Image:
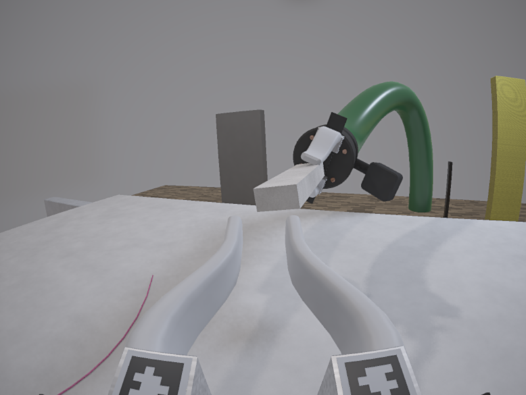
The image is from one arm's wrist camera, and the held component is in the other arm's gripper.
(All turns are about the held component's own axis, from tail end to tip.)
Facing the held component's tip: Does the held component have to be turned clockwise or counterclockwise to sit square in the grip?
Clockwise
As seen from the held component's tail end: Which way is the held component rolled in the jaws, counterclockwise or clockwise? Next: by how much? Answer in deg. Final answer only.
30° clockwise
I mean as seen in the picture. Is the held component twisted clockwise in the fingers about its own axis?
No
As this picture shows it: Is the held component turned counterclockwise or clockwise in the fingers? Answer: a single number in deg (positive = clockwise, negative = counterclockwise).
-30
